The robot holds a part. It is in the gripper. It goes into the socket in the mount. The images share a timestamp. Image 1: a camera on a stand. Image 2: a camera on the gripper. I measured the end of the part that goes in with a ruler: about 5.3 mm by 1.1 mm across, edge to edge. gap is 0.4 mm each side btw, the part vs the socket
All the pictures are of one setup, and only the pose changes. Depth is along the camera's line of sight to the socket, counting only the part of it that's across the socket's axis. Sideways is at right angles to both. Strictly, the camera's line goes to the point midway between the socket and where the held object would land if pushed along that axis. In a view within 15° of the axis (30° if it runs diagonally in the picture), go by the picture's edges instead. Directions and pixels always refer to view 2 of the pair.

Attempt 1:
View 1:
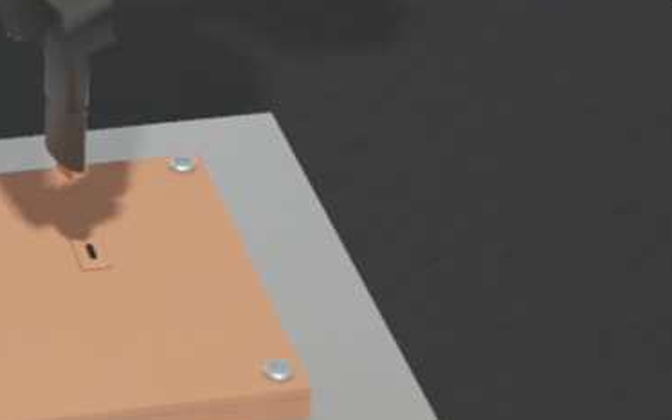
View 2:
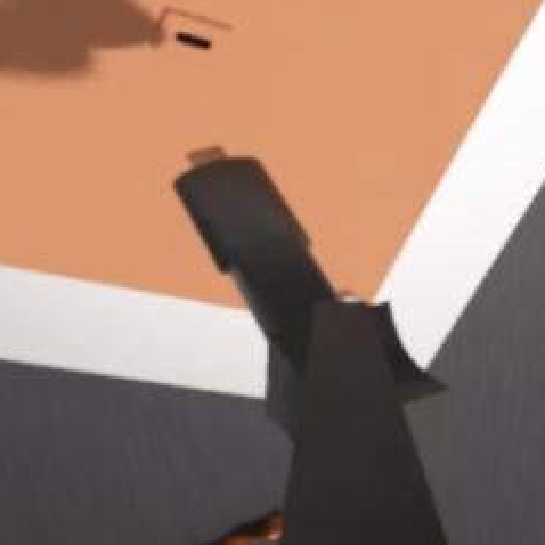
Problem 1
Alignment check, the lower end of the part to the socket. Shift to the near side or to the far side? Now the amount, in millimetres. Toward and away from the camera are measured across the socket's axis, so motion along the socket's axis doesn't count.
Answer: near side, 4.5 mm
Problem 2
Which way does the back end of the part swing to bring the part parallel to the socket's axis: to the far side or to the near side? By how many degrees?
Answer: near side, 9 degrees
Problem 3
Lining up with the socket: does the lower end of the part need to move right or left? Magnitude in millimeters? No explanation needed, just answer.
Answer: right, 4.6 mm
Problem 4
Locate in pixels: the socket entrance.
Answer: [193, 41]

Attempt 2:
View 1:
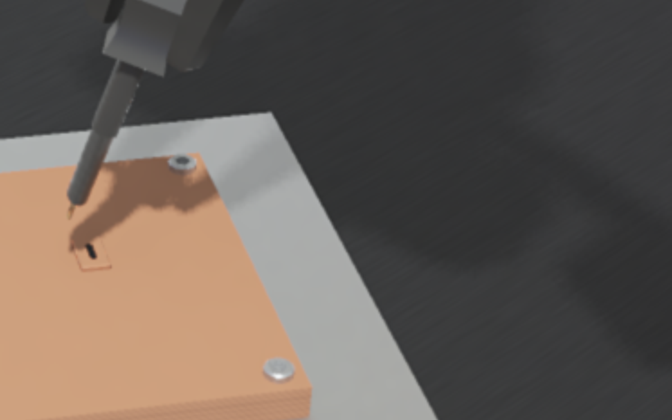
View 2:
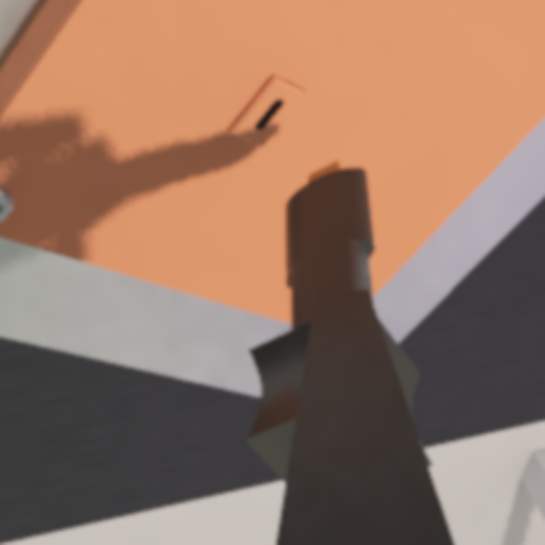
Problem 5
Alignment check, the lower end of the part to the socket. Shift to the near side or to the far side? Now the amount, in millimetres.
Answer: near side, 4.5 mm
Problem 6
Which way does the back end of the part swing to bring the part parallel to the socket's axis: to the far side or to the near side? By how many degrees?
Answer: far side, 16 degrees
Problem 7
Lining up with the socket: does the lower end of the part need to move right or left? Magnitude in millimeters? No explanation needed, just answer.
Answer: left, 3.0 mm
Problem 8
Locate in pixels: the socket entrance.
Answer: [269, 114]

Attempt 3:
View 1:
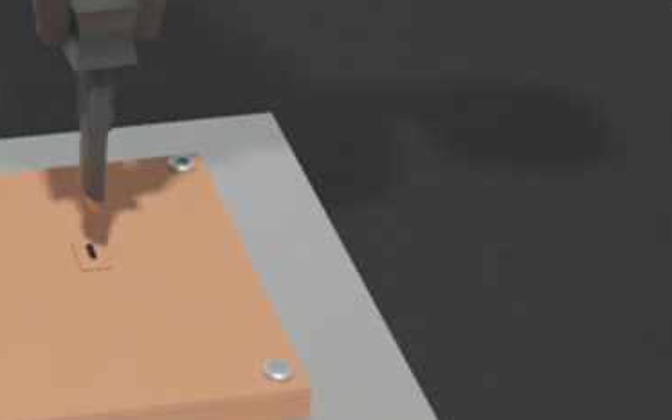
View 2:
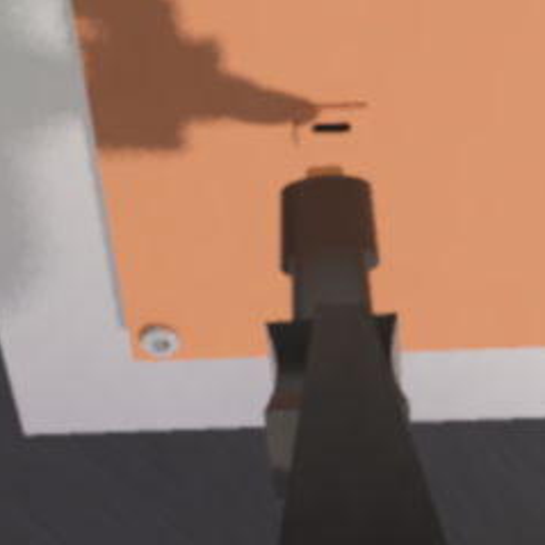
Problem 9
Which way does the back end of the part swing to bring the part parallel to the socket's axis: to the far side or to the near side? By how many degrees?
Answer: 0 degrees
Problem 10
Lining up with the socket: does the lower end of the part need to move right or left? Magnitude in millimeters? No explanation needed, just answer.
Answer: right, 1.4 mm
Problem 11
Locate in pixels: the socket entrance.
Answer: [331, 128]

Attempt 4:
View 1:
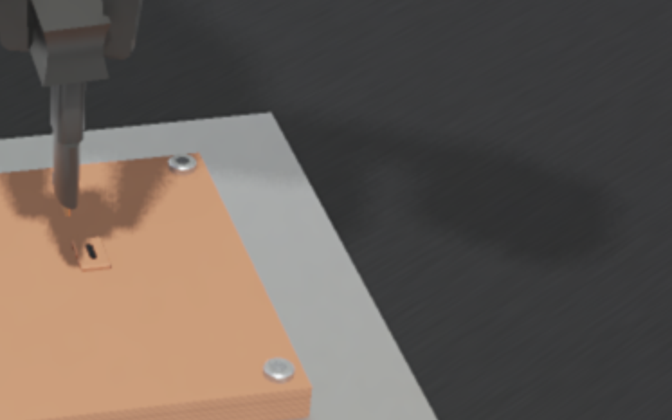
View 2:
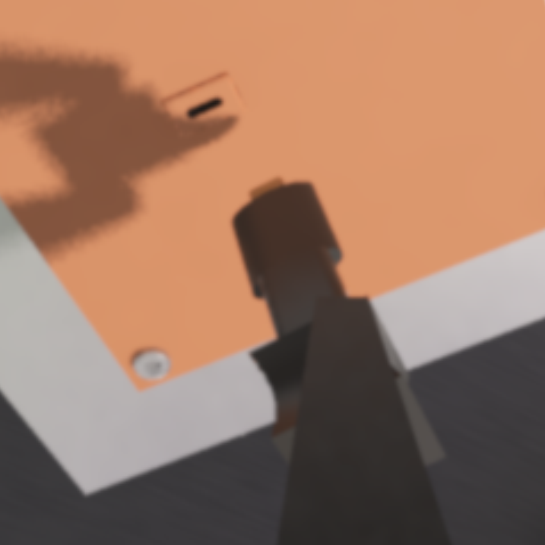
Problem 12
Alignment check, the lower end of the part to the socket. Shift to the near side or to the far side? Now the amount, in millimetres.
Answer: near side, 5.1 mm
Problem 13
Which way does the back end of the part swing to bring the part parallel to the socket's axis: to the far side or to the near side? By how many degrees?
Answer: 0 degrees
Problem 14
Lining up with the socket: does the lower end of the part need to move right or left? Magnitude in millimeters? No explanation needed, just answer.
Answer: left, 7.5 mm
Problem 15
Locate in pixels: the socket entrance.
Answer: [204, 107]

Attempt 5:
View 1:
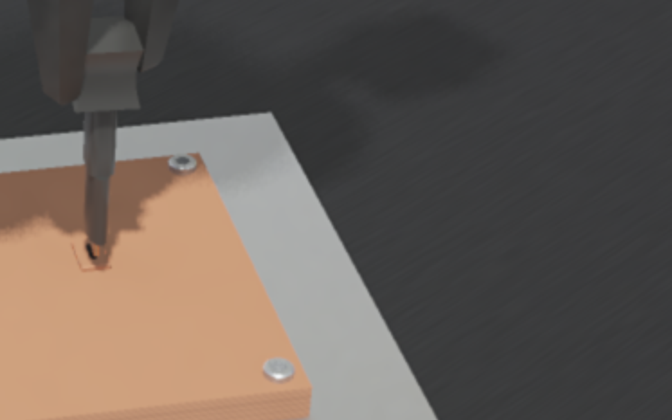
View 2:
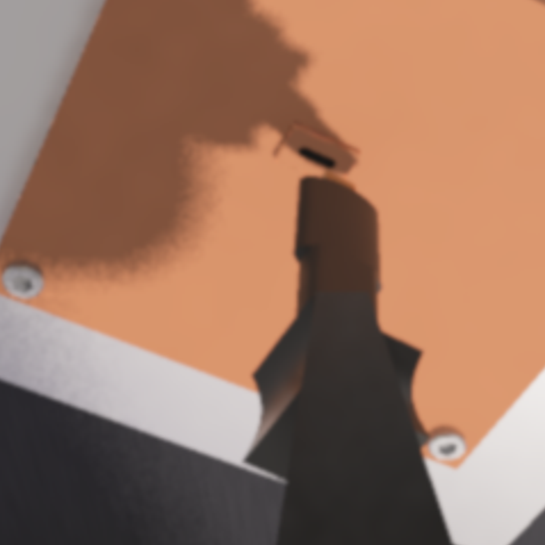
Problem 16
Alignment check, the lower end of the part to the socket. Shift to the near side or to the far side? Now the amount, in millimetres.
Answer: near side, 1.8 mm
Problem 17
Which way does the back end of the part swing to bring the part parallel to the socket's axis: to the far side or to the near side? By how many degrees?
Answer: far side, 1 degree
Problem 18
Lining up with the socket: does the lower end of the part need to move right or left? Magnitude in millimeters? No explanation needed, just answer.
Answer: left, 3.2 mm
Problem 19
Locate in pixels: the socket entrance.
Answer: [316, 157]
